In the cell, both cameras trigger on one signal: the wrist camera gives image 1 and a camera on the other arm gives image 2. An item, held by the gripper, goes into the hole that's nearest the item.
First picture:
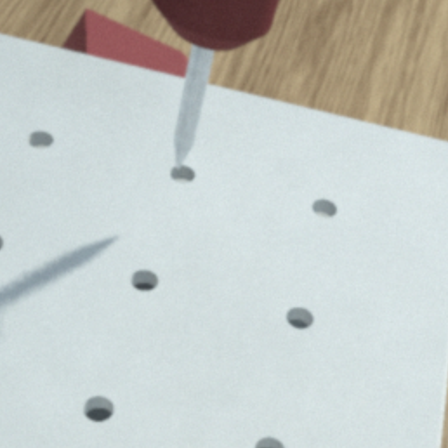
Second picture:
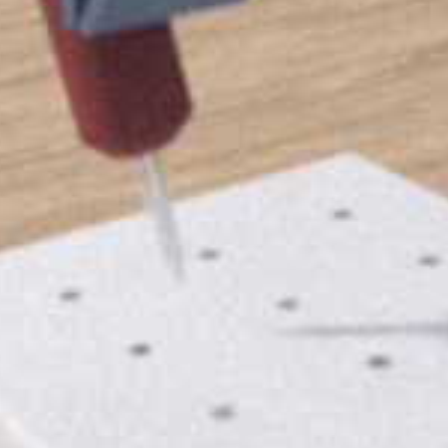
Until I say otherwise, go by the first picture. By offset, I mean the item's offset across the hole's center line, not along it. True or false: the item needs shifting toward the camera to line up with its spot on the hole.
False

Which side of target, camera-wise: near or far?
Near.

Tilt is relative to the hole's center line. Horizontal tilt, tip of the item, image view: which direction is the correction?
Right

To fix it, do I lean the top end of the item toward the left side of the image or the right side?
Left side

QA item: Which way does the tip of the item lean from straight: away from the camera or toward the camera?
The tip leans 6° toward the camera.

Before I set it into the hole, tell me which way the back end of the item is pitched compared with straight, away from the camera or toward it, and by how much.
Away from the camera by 6°

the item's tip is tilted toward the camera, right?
yes
